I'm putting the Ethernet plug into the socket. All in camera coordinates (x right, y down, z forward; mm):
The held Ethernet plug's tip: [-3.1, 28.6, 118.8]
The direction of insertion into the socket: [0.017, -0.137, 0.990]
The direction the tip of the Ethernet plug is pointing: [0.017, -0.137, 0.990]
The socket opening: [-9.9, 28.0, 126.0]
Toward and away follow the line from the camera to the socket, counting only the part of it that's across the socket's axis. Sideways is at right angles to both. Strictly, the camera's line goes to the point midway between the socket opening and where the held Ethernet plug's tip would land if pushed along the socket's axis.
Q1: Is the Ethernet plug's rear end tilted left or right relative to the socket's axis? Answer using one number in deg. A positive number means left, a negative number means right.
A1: 0
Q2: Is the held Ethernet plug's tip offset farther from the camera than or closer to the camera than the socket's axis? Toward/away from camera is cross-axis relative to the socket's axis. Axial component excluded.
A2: Closer
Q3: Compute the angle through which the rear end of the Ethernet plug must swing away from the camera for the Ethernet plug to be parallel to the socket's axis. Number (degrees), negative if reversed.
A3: 0
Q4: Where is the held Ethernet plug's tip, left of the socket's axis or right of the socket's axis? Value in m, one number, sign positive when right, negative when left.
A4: 0.0067
